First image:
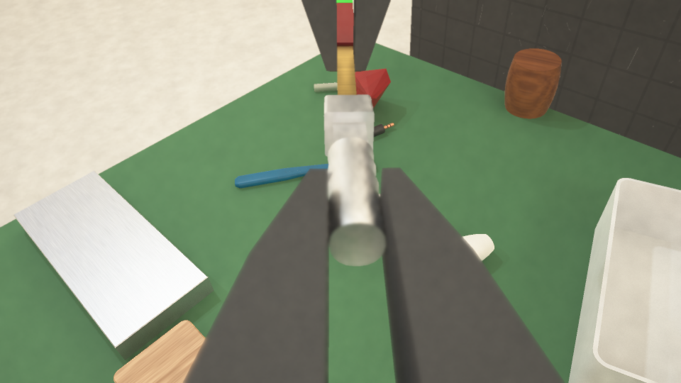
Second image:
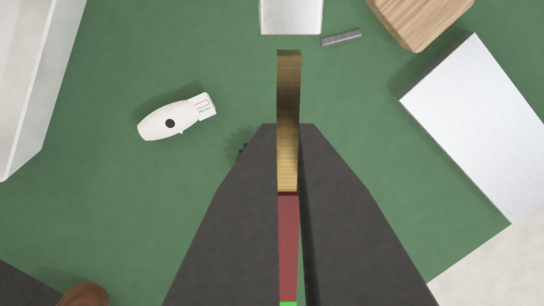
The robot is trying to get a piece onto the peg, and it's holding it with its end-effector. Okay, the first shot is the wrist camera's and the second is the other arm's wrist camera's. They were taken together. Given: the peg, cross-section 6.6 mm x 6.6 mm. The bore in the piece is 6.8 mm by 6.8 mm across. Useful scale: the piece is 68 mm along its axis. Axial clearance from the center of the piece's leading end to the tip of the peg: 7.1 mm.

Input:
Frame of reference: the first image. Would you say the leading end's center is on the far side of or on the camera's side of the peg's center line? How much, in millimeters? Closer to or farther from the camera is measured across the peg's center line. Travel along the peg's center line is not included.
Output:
0 mm
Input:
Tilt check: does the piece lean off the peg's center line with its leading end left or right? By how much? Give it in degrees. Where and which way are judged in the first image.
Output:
Left, 1 degree
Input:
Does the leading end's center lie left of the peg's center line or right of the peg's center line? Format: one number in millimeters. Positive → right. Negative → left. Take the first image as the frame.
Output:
0
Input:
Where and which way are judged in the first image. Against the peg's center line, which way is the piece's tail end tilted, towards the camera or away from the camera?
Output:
Towards
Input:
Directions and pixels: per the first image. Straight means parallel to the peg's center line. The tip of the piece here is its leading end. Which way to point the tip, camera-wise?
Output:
Toward the camera.
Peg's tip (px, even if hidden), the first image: [347, 105]
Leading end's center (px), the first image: [347, 116]
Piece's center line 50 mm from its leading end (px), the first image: [353, 197]
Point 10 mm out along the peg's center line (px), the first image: [347, 120]
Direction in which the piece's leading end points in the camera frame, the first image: [-0.02, -0.54, 0.84]
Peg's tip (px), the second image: [288, 52]
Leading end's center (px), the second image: [289, 25]
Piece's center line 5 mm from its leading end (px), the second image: [289, 5]
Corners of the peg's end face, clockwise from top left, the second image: [276, 49], [300, 49], [301, 55], [276, 55]
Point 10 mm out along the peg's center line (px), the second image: [289, 13]
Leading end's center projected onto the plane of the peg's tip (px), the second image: [288, 52]
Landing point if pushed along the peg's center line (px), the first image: [347, 105]
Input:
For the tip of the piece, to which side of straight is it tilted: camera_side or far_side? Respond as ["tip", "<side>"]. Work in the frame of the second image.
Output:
["tip", "far_side"]
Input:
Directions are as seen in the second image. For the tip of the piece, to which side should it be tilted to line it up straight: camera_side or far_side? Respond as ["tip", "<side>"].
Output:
["tip", "camera_side"]
